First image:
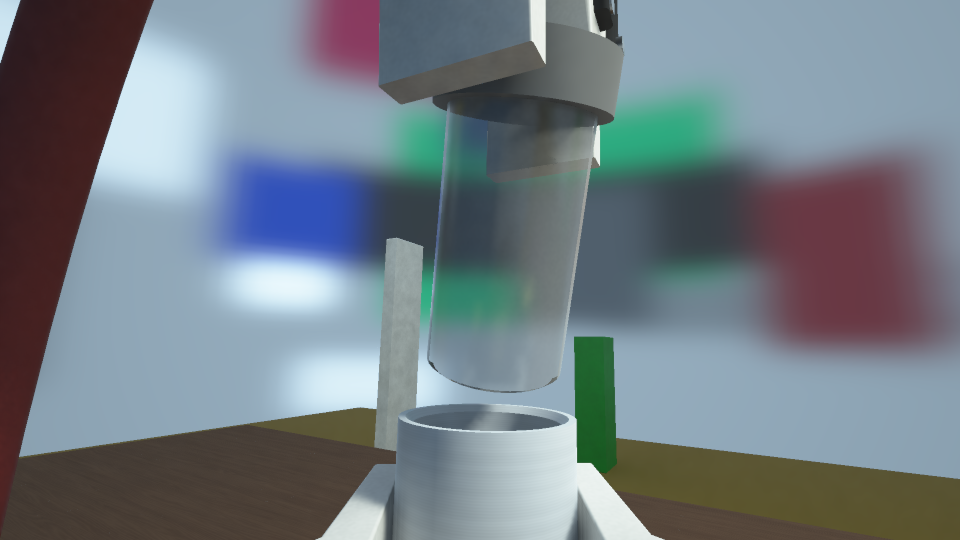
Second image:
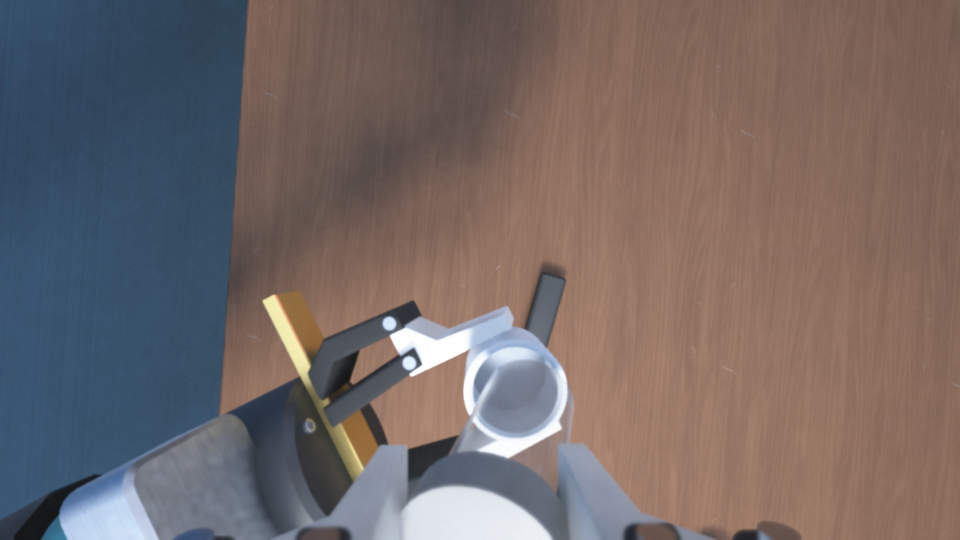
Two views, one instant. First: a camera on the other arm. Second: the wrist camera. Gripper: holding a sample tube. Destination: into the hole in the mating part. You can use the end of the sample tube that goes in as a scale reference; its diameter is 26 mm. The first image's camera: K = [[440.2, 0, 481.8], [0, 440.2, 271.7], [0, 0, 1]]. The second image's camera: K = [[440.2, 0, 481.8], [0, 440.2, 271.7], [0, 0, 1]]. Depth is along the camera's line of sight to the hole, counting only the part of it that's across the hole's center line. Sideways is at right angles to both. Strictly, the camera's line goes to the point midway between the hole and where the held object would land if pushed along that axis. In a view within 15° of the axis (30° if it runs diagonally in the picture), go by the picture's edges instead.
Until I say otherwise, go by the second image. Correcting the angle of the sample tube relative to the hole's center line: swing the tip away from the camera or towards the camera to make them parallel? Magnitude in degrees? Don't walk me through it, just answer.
away, 7 degrees
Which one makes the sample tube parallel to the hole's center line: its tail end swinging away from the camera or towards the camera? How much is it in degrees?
towards, 7 degrees
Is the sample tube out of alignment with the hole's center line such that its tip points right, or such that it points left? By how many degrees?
right, 20 degrees
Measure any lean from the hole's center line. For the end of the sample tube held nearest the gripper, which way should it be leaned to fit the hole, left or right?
right
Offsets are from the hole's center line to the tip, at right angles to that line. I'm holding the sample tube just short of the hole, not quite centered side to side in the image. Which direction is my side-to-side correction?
Leftward.
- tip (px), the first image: (493, 364)
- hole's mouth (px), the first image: (487, 415)
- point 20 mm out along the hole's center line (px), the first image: (488, 307)
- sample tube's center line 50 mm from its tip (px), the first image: (524, 93)
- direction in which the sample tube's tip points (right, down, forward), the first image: [-0.10, 0.97, 0.20]
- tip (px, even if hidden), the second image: (529, 399)
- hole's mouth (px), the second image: (515, 391)
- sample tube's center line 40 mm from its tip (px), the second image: (497, 496)
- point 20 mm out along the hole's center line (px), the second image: (522, 412)
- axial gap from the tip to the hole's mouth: 9.1 mm
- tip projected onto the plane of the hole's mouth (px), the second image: (525, 390)
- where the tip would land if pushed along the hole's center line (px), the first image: (492, 413)
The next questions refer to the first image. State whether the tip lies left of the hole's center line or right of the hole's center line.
right
